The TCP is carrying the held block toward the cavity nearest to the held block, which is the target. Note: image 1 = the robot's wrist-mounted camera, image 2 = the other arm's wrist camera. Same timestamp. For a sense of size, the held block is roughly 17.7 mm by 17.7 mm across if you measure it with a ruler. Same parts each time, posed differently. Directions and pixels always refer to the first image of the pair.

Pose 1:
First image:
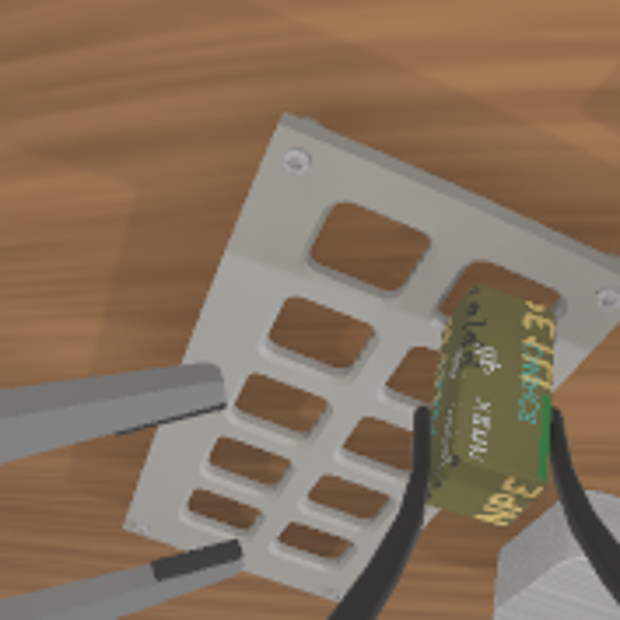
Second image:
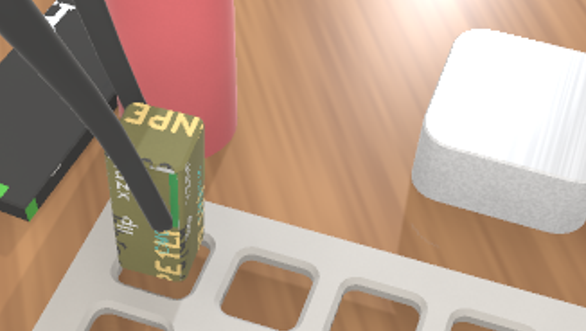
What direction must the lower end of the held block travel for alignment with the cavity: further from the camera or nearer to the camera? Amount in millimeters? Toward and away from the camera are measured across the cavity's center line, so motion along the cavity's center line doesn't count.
0.2 mm further
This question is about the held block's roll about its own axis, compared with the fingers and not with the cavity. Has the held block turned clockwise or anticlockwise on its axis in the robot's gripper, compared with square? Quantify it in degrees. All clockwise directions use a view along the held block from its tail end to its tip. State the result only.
20 deg clockwise
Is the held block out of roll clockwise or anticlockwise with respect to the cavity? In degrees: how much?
4 deg anticlockwise
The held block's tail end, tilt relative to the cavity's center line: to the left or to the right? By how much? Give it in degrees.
0 deg
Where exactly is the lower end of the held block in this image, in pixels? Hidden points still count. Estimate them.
(498, 321)

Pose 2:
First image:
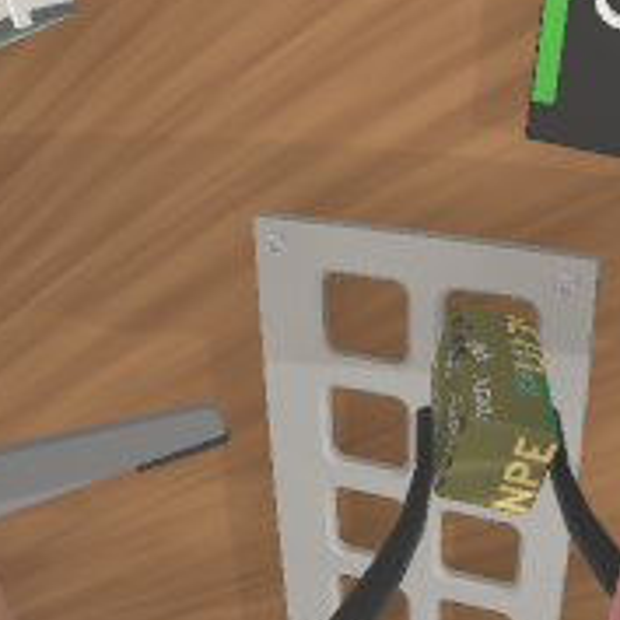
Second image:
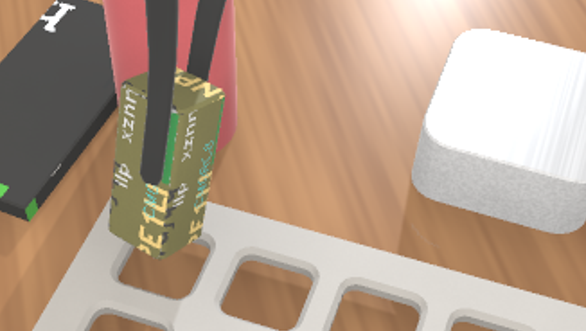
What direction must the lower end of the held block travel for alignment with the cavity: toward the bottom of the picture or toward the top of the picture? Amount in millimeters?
2.2 mm down
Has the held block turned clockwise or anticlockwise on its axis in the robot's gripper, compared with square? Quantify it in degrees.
16 deg clockwise
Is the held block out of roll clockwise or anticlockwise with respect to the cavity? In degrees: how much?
16 deg clockwise
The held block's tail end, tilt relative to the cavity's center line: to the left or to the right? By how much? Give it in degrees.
19 deg right
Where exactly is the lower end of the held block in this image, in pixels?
(483, 348)

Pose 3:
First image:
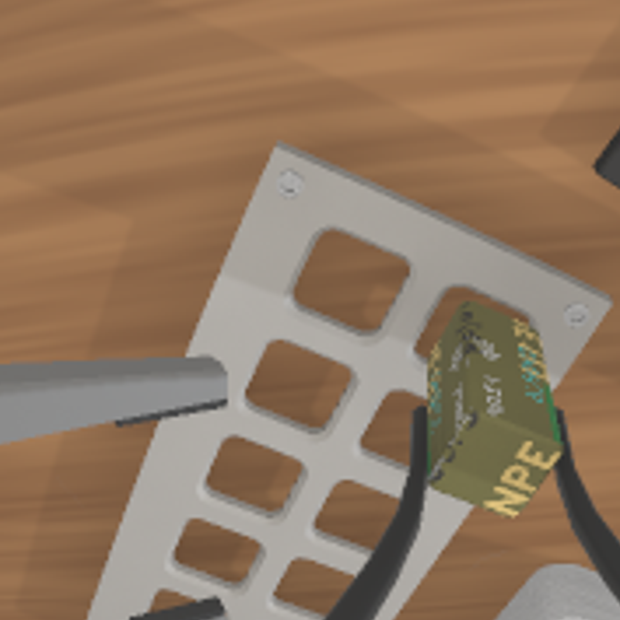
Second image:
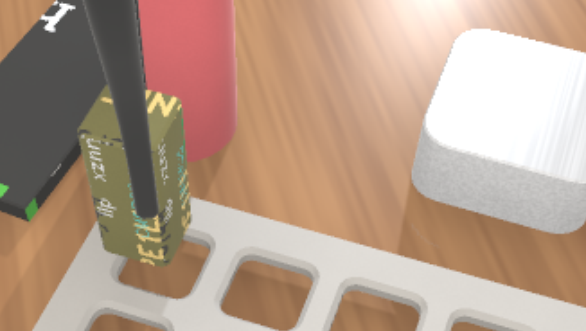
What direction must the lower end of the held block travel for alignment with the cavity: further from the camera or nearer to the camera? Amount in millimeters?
2.9 mm further
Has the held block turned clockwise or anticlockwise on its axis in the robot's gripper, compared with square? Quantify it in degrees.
26 deg clockwise
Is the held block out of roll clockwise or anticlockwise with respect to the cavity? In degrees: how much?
1 deg anticlockwise
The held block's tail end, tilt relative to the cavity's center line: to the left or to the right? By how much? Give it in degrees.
0 deg
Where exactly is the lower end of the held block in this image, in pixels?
(482, 347)

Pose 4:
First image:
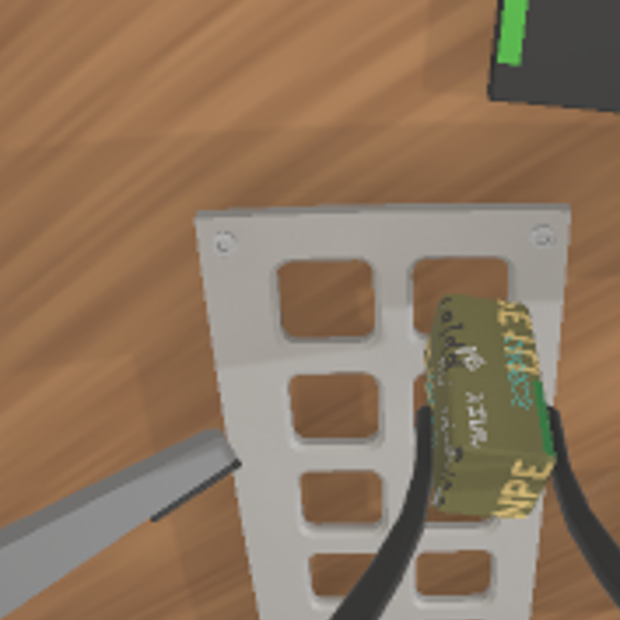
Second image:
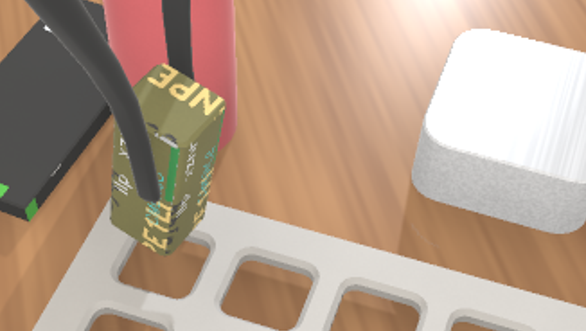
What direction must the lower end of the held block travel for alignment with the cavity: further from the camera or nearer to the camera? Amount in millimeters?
1.0 mm further
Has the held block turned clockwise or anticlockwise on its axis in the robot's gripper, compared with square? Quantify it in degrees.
13 deg clockwise
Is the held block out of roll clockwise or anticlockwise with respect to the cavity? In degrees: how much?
12 deg clockwise
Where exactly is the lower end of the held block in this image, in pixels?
(475, 330)
